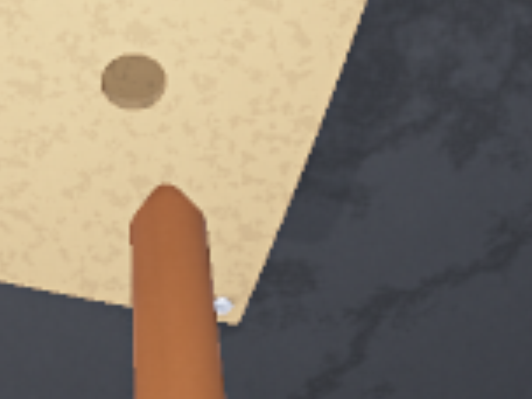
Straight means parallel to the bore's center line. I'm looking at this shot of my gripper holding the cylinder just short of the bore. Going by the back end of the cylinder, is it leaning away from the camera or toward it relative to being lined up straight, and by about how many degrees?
Away from the camera, 7°
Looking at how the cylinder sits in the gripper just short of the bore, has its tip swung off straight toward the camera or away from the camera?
Its tip has swung 7° toward the camera.
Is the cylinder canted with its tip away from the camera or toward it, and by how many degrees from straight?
Tip toward the camera, 7°
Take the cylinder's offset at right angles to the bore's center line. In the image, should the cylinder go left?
Yes
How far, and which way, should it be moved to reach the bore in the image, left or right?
5.2 mm left
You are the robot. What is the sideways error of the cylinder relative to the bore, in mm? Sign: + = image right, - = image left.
+5.2 mm
